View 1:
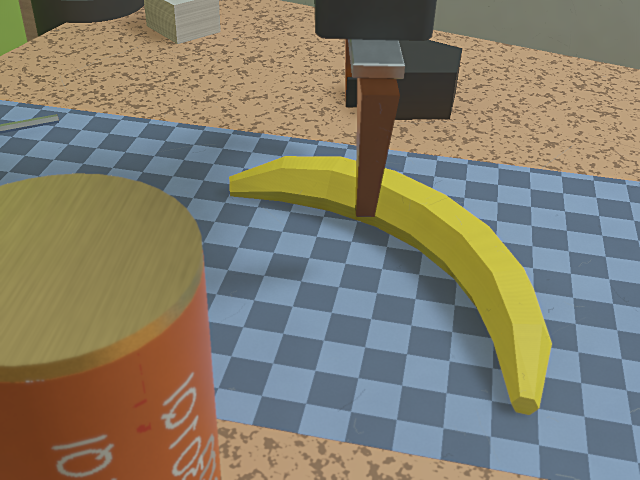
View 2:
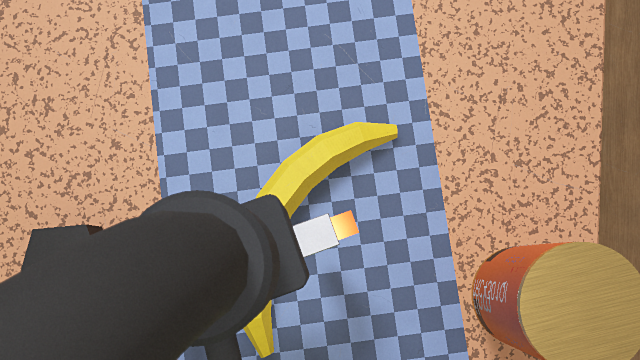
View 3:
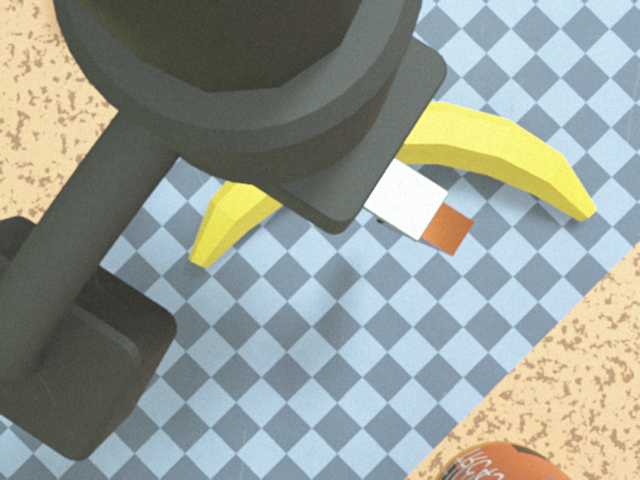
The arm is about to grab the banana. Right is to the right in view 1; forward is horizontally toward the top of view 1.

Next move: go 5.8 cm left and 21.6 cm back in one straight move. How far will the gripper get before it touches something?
About 13.0 cm
